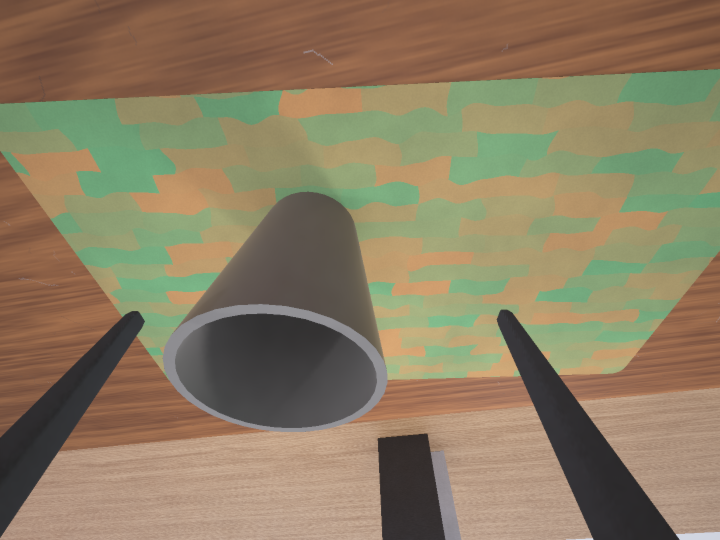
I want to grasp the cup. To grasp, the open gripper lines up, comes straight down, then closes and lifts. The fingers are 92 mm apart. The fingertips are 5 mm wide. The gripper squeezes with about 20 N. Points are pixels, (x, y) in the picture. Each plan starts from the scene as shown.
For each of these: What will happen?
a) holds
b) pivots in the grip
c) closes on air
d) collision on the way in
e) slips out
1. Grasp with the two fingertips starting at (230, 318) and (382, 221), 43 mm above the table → a
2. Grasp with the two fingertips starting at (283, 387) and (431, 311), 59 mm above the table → e
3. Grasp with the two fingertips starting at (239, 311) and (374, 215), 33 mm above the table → a
